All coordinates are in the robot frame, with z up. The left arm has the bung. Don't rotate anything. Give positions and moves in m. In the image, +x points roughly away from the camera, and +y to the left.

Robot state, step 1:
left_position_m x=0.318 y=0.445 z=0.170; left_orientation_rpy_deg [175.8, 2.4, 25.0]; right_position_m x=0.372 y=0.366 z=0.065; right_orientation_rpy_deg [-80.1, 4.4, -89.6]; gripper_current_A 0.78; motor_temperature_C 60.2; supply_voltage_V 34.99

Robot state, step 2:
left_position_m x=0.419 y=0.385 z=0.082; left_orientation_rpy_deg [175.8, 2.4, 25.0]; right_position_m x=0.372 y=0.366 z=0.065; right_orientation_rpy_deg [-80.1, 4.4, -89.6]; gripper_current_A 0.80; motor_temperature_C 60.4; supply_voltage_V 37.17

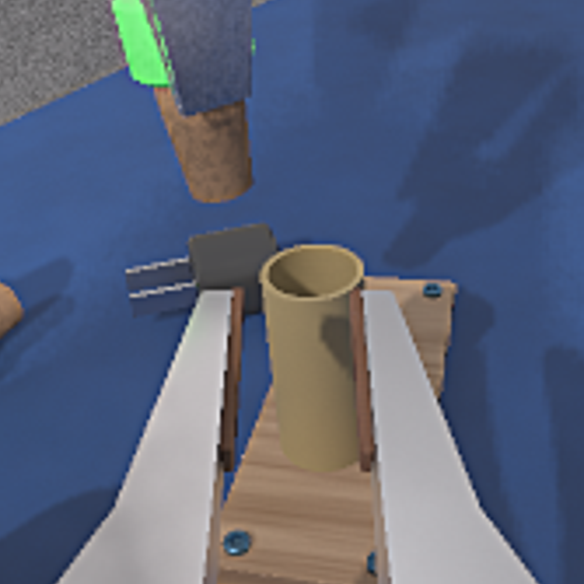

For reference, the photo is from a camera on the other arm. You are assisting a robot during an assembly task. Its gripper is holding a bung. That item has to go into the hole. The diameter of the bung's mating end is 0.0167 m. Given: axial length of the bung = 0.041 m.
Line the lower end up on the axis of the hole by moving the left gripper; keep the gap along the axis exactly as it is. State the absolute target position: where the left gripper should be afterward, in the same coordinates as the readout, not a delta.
x=0.403 y=0.368 z=0.082

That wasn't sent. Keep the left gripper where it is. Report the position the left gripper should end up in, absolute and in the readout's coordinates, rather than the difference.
x=0.419 y=0.385 z=0.082
